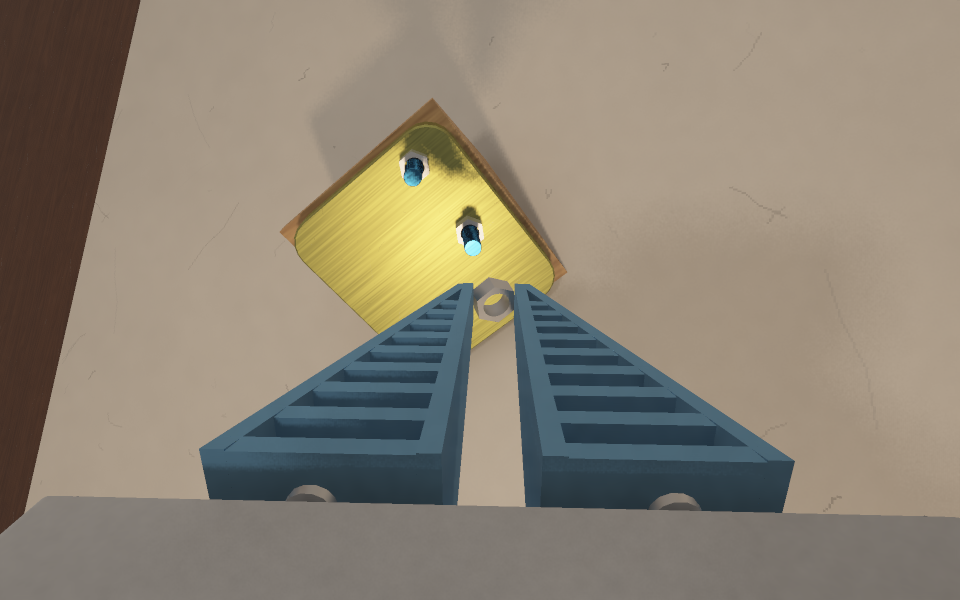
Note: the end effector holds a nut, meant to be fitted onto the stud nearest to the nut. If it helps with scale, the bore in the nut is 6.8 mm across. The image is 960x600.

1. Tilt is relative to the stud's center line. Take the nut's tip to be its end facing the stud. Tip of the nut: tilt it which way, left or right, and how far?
10° to the right
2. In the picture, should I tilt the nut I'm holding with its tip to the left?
No
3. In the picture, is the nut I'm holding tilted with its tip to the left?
Yes
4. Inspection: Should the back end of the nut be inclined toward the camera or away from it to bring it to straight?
The back end should be inclined 12° toward the camera.
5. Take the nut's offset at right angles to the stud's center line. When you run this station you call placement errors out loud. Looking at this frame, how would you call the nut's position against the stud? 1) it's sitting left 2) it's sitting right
2
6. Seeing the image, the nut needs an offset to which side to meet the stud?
The left
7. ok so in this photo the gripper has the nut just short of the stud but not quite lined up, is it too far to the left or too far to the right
too far to the right
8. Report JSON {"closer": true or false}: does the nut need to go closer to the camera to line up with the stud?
{"closer": false}
